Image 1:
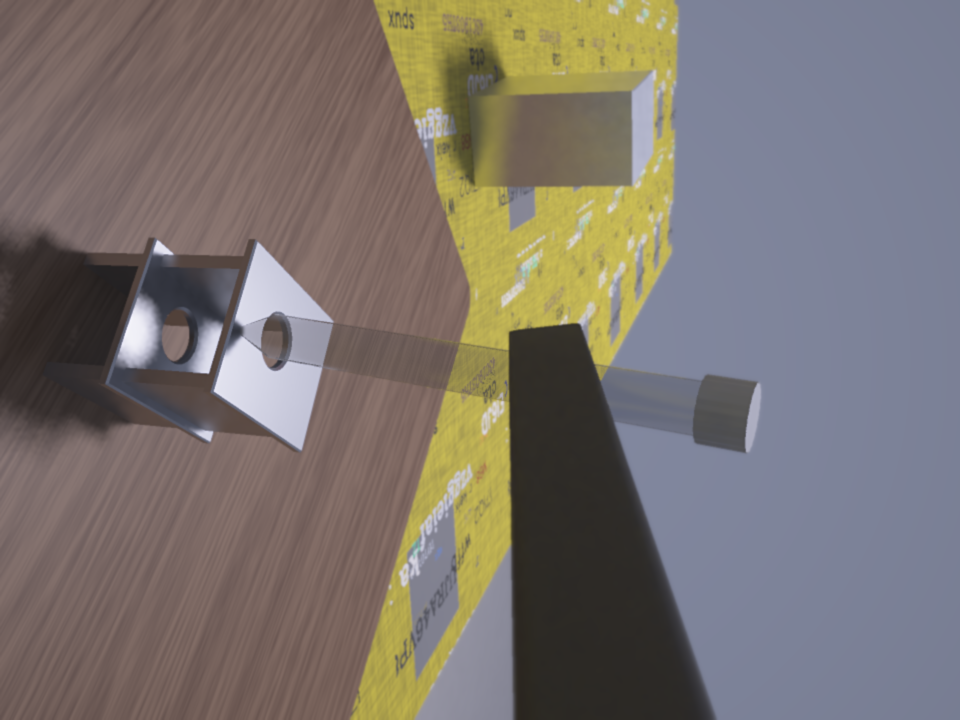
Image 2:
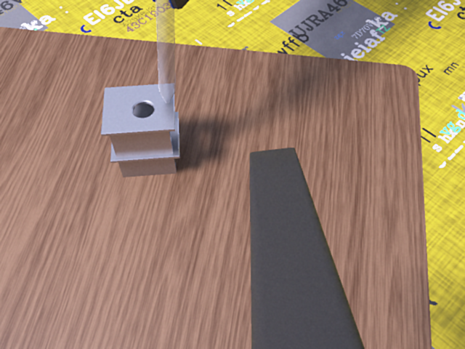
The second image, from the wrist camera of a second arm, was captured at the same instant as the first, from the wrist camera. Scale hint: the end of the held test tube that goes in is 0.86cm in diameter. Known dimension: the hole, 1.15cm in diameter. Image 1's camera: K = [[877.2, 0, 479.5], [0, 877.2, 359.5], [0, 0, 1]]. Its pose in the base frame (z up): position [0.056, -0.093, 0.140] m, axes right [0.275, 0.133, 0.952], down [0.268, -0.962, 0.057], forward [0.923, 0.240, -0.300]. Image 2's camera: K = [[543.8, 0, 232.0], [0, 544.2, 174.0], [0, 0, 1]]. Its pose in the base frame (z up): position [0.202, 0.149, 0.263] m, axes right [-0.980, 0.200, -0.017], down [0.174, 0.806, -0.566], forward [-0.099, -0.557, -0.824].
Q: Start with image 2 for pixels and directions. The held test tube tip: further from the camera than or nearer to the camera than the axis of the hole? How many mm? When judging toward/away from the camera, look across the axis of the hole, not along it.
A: further, 2 mm
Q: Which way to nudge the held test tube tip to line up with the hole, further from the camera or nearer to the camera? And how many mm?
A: nearer, 2 mm
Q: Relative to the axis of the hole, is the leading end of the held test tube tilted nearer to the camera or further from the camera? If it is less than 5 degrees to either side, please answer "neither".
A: nearer
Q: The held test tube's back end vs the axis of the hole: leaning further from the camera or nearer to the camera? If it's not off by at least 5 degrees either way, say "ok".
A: further
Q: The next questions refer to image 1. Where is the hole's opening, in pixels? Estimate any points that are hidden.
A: [277, 341]
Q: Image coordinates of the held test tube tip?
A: [243, 330]
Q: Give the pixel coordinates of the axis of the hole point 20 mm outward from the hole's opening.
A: [363, 346]
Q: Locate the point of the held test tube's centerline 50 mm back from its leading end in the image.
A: [468, 369]
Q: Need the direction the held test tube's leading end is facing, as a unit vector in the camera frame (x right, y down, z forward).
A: [-0.89, -0.15, 0.43]
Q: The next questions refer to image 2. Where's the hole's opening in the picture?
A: [143, 109]
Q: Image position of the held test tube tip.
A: [167, 102]
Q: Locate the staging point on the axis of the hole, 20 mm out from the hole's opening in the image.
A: [137, 82]
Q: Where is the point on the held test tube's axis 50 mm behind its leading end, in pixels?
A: [165, 19]
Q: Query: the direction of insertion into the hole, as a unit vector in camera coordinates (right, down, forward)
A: [0.02, 0.57, 0.82]
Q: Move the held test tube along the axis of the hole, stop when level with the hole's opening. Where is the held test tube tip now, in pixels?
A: [167, 102]
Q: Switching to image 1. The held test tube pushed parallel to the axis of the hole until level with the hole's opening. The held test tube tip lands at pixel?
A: [242, 330]
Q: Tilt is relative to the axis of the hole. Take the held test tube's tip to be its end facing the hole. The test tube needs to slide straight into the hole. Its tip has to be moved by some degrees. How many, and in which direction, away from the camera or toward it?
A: 8 degrees, toward the camera.
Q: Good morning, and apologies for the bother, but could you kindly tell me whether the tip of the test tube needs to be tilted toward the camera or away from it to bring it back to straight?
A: Toward
